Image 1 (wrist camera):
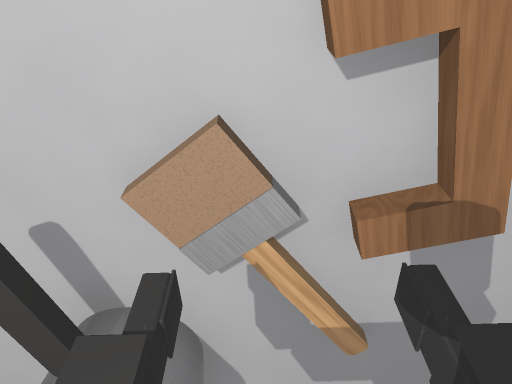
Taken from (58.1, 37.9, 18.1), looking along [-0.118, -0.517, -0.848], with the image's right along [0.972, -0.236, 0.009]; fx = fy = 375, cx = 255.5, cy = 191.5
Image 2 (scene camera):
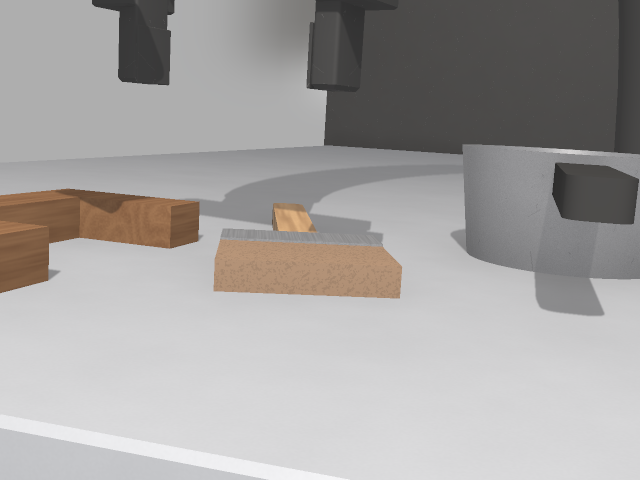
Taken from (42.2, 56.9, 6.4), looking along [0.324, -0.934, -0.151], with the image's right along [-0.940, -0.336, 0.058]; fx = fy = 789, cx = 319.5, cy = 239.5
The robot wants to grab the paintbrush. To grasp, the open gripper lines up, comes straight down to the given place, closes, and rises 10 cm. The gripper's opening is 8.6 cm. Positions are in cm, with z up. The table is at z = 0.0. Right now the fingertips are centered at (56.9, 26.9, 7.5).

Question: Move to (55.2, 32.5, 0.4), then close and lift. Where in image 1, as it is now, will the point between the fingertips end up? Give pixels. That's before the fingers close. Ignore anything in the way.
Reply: (219, 102)

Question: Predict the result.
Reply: It slips out as the fingers close.

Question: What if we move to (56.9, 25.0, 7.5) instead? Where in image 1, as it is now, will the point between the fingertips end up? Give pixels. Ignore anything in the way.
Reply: (297, 316)

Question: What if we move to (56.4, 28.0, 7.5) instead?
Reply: (270, 266)

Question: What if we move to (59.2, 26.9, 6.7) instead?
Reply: (344, 260)

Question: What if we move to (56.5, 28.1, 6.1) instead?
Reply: (270, 241)
